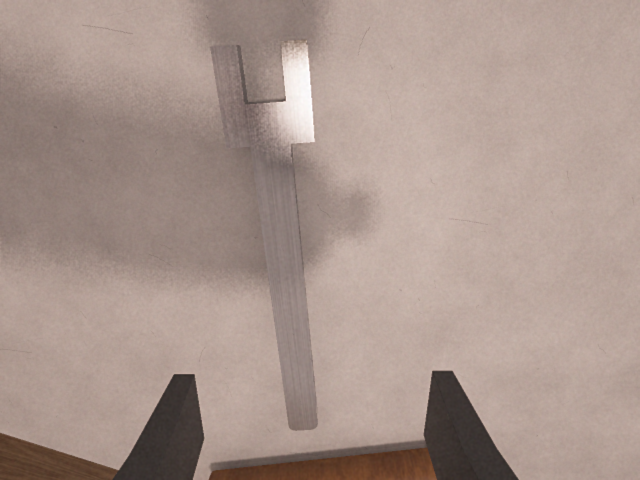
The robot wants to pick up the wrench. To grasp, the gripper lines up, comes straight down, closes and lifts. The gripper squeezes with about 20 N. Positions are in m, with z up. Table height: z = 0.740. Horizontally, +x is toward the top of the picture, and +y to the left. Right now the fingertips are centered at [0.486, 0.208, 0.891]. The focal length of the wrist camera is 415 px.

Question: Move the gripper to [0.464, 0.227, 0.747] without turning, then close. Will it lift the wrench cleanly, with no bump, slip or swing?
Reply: Yes

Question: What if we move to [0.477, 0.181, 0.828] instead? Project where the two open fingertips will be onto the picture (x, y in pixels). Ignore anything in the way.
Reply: [303, 309] and [451, 307]
